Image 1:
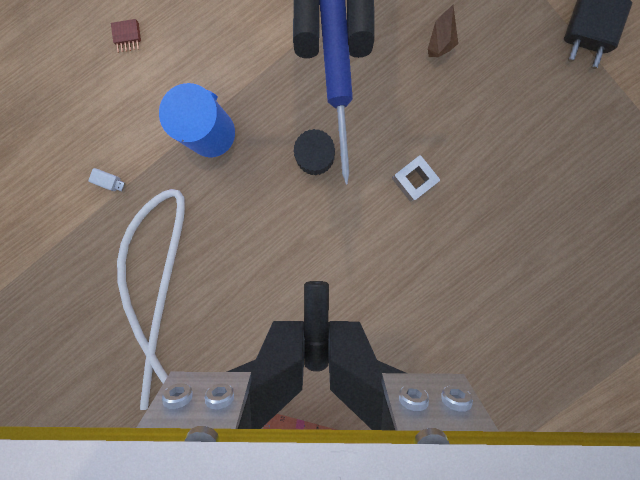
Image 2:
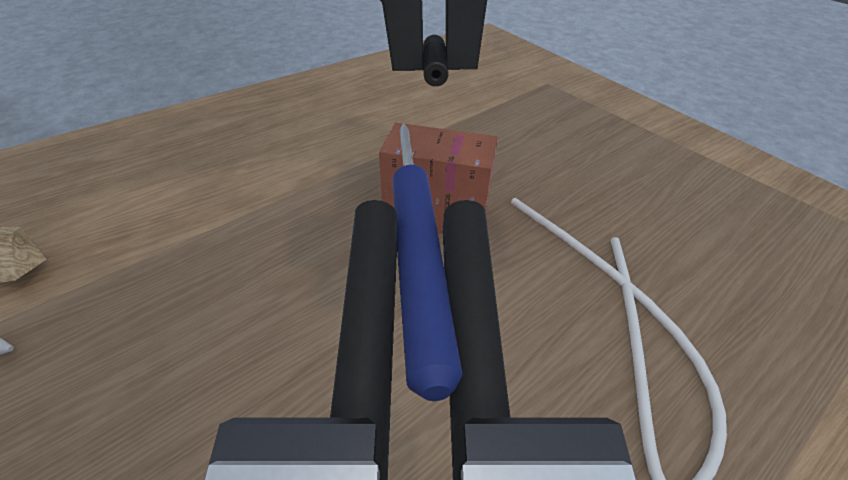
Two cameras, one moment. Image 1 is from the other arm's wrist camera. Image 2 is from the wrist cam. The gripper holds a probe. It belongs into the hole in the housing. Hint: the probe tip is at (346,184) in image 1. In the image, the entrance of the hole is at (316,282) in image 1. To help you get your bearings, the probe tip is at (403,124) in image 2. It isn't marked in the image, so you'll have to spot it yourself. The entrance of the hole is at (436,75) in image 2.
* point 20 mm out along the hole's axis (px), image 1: (316,210)
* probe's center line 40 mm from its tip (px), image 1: (334,33)
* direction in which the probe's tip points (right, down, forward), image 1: [0.08, 0.99, 0.06]
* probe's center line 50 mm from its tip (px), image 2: (423,287)
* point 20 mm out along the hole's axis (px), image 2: (438,108)
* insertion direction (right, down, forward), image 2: [0.00, -0.66, 0.75]
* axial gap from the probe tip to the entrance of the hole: 27 mm
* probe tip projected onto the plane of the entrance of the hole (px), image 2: (406,77)
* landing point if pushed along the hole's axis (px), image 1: (346,282)
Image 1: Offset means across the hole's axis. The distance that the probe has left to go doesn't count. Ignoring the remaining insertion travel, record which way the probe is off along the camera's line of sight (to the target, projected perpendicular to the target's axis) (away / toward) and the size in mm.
Away, 1 mm
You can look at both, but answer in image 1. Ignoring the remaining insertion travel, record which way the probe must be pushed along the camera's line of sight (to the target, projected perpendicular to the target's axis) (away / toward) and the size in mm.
Toward, 1 mm
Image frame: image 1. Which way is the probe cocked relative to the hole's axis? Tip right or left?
right
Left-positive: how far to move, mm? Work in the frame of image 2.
-8 mm
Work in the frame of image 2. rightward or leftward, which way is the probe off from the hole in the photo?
leftward
